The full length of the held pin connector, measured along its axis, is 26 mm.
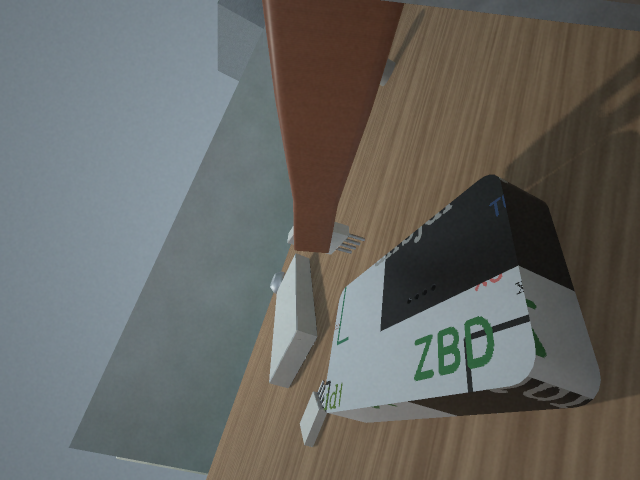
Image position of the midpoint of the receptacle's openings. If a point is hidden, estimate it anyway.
(420, 294)
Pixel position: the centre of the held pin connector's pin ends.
(357, 246)
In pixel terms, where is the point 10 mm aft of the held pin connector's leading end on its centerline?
(334, 239)
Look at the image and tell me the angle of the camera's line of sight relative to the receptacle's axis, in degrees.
57°
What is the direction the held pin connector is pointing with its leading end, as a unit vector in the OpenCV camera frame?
[0.91, 0.26, 0.32]
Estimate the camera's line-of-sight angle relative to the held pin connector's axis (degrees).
66°
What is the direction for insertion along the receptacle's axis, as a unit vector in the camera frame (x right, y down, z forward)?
[0.90, 0.36, 0.25]
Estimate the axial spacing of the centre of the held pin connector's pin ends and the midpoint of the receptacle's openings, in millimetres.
9 mm
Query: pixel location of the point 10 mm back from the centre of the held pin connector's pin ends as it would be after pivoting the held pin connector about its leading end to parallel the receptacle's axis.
(334, 236)
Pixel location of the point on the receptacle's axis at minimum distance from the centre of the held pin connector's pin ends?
(394, 284)
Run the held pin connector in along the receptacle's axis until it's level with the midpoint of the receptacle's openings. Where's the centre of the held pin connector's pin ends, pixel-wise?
(376, 253)
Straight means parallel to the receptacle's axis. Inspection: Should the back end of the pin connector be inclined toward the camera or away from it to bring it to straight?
The back end should be inclined 4° away from the camera.
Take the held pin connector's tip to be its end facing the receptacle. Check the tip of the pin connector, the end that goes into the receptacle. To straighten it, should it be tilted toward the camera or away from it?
Toward the camera
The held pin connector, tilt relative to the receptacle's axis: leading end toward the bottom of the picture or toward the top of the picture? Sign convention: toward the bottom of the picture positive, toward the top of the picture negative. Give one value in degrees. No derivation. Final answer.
-6
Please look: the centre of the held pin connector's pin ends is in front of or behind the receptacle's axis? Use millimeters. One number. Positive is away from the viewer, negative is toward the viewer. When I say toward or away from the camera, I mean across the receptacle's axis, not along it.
+39
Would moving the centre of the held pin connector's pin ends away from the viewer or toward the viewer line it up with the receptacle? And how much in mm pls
toward, 39 mm
